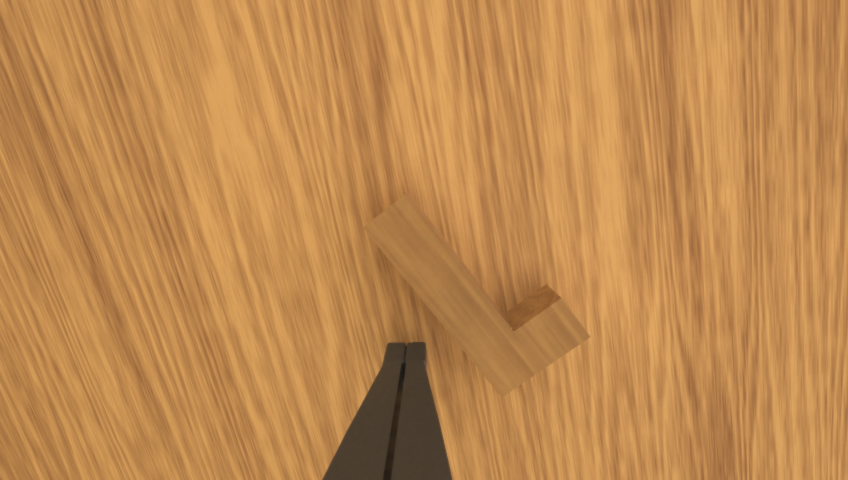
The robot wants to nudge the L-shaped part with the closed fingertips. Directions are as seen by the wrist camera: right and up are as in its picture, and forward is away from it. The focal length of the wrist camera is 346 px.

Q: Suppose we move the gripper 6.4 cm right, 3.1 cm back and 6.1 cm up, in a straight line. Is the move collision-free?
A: No
